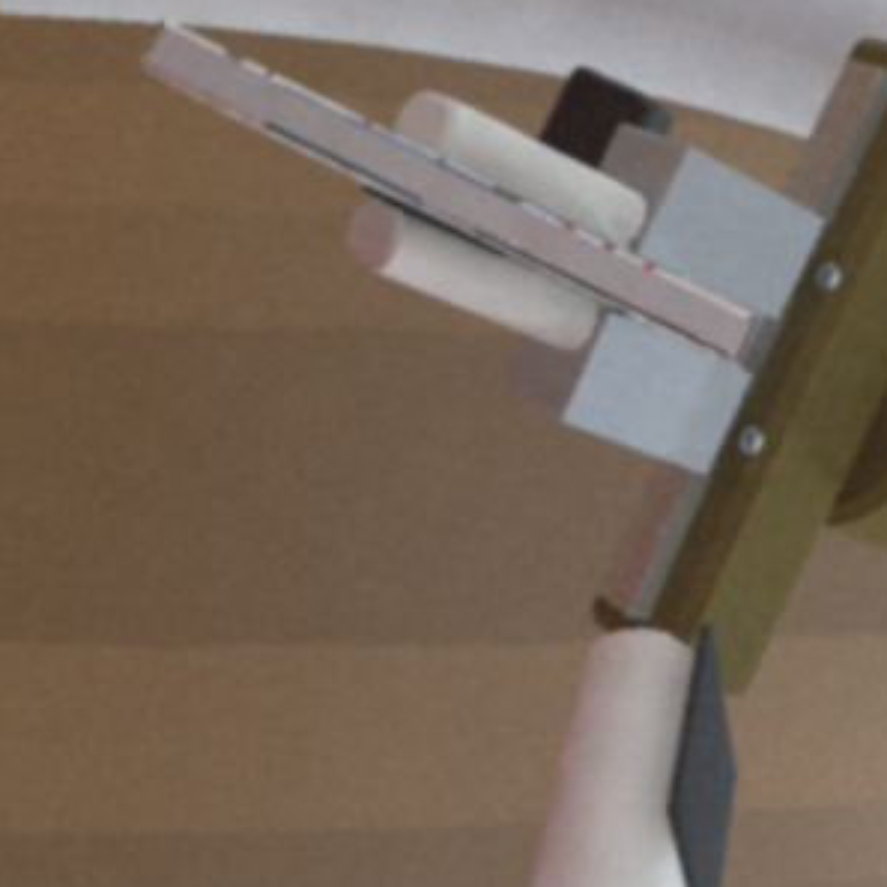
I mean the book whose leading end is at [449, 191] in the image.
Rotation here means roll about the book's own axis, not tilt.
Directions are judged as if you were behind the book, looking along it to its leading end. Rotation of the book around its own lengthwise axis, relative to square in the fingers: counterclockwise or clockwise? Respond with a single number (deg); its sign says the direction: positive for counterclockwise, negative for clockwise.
1.4
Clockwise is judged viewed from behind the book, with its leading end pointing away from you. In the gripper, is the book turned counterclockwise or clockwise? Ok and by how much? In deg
counterclockwise, 1.4 degrees
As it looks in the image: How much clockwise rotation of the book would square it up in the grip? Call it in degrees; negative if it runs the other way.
-1.4
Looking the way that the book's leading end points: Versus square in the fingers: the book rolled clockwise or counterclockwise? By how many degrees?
counterclockwise, 1.4 degrees
